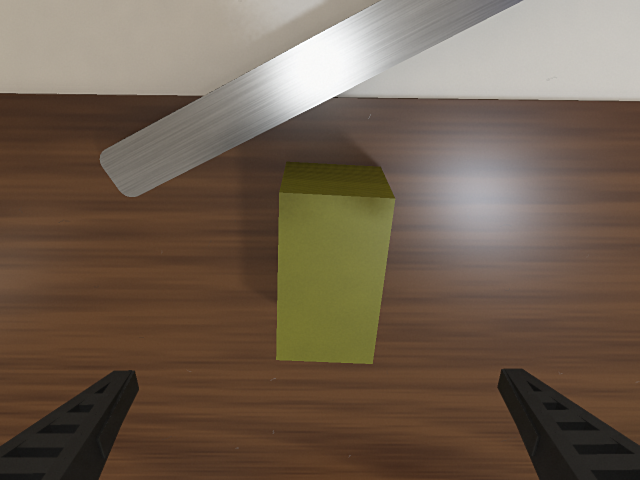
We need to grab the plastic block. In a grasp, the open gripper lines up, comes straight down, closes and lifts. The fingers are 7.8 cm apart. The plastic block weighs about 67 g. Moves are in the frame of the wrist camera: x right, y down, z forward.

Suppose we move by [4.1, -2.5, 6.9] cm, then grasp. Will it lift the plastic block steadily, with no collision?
No.
